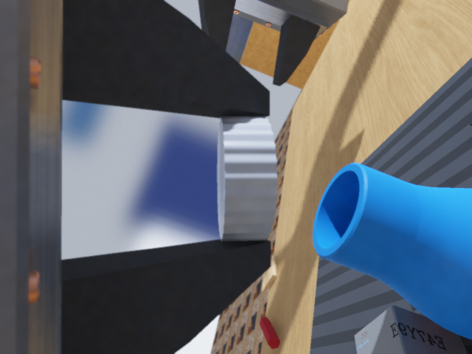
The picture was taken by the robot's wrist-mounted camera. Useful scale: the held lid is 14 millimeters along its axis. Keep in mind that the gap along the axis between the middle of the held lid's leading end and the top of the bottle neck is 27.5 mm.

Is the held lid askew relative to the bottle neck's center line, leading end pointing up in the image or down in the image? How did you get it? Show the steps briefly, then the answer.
Leading end at [262, 178]
10 mm back along its center line: [233, 178]
If it were straight, that would be at [235, 167]
The difference has a component of 10.6 px down in the image
At about 2.96 px/mm, that's 10.6 / 2.96 = 3.6 mm
Its rear end leans asin(3.6 / 10) = 21° that way, so its leading end points up in the image
So: up
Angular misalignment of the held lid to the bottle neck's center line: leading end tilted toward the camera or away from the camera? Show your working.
If it were straight, the held lid would be seen about 81° from end-on
It's seen about 79° from end-on
Its rear end leans 81 - 79 = 2° toward the camera, so its leading end points away from the camera
So: away
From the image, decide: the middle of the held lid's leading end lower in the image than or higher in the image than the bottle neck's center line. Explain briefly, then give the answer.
Leading end at [262, 178], bottle neck at [335, 208]
Gap along the axis ≈ 27.5 mm
Pushed straight on, it lands at [336, 206]
Its miss has a component of 2.5 px up in the image
Scale that way ≈ 2.89 px/mm
Offset = 2.5 / 2.89 = 0.9 mm
So: higher
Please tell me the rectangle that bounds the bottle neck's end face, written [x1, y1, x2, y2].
[312, 163, 364, 255]
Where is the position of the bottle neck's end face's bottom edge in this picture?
[318, 253]
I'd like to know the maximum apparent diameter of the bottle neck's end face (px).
97
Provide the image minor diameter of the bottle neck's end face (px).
40
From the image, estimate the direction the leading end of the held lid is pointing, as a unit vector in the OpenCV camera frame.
[0.99, 0.00, 0.11]
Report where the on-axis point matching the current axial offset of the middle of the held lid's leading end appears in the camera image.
[261, 180]
